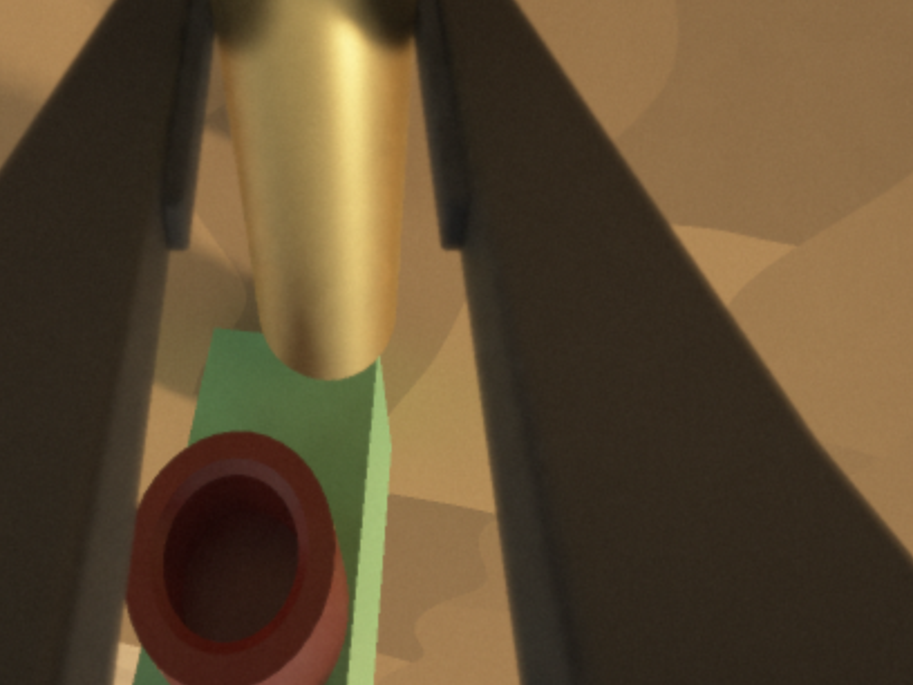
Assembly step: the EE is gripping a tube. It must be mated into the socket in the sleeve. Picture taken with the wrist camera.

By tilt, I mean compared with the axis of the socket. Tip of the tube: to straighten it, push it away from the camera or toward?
Toward
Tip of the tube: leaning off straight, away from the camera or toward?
Away
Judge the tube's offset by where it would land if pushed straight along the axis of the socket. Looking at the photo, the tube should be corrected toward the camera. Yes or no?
Yes
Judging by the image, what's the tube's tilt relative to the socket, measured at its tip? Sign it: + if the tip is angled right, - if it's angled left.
-3°
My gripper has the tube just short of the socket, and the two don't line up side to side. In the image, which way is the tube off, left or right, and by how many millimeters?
Right, 20 mm
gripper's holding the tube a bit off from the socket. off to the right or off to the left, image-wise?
to the right
